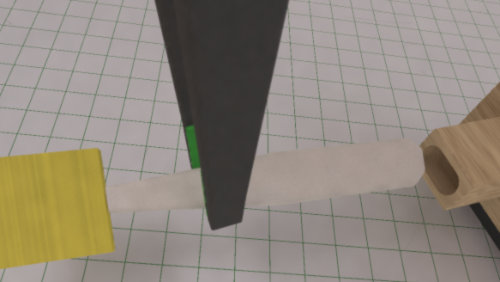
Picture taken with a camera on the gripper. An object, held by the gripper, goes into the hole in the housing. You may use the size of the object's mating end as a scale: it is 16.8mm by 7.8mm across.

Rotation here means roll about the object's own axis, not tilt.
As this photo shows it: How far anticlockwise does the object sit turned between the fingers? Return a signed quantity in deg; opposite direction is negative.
-24
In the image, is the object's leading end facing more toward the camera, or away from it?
away
